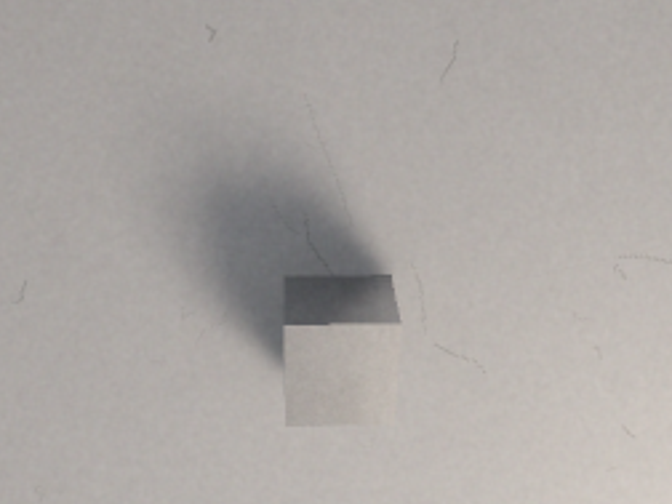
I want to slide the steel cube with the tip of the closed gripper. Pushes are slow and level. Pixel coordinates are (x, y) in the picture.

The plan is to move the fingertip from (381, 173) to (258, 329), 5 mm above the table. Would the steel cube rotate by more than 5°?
Yes
